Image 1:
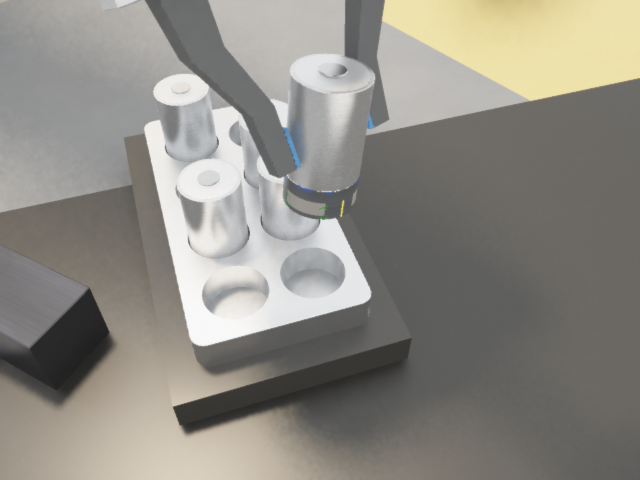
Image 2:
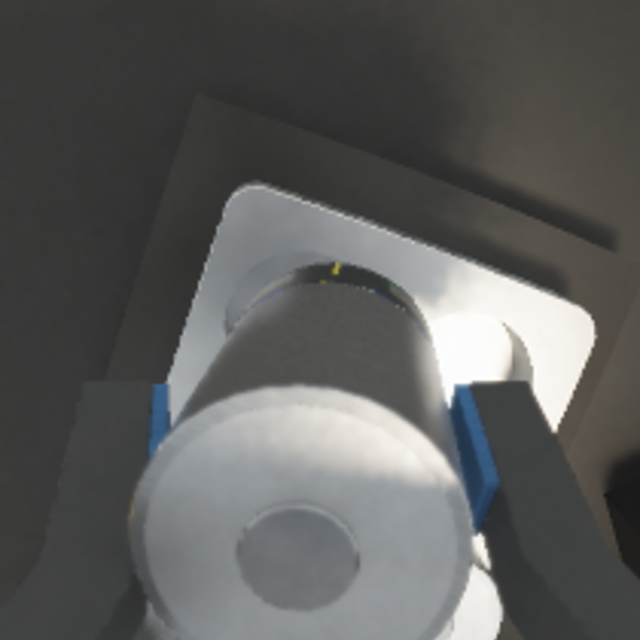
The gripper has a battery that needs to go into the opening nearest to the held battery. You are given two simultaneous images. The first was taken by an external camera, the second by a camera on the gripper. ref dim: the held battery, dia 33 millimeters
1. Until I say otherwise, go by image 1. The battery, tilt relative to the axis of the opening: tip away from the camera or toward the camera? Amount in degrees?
Toward, 6°
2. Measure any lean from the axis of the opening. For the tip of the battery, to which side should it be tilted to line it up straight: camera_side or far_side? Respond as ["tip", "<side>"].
["tip", "far_side"]
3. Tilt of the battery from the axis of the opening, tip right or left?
Left
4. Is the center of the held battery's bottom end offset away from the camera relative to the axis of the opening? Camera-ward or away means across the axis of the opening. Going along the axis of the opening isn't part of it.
No
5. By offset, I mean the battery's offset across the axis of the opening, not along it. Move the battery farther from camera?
Yes
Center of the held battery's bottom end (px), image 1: [318, 196]
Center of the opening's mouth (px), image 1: [312, 272]
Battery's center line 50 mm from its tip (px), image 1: [329, 97]
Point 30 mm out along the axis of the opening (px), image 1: [312, 234]
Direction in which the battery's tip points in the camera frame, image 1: [-0.09, 0.74, 0.66]
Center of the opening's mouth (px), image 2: [300, 326]
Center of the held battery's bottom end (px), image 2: [333, 364]
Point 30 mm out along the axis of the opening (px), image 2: [307, 359]
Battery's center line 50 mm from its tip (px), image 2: [308, 503]
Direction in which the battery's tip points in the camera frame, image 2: [0.19, -0.31, 0.93]
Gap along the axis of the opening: 62.8 mm
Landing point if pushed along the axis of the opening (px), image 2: [309, 292]
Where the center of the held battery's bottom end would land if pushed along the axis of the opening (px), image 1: [319, 283]
